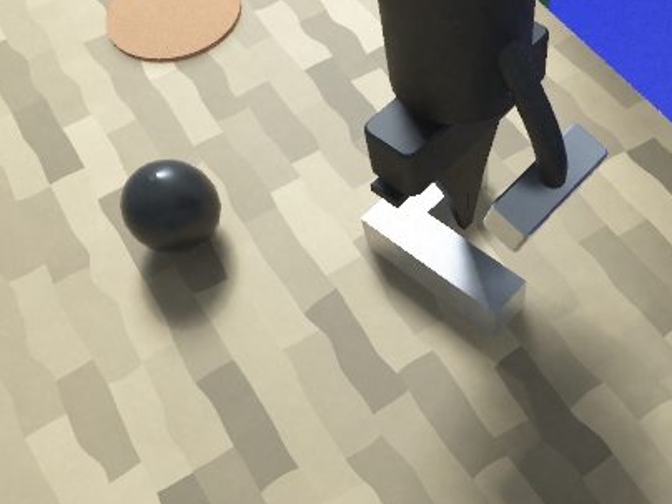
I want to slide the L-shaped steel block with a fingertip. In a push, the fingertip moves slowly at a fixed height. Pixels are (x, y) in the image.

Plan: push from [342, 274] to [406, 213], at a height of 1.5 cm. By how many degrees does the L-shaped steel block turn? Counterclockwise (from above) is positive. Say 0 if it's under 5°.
-25
